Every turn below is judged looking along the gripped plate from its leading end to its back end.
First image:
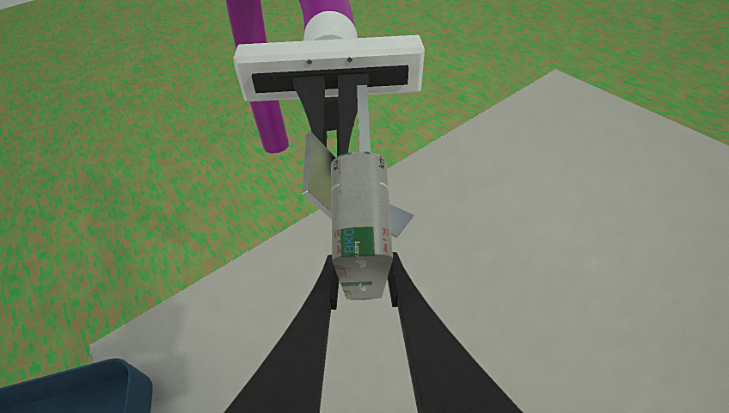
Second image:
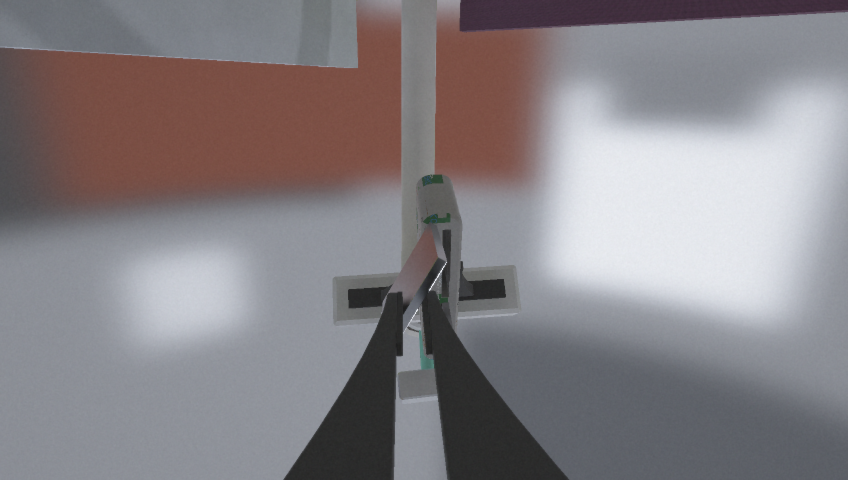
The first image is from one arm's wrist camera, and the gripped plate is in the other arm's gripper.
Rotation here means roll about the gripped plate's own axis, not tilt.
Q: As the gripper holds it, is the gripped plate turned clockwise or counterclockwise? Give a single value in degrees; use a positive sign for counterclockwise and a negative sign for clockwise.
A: 32
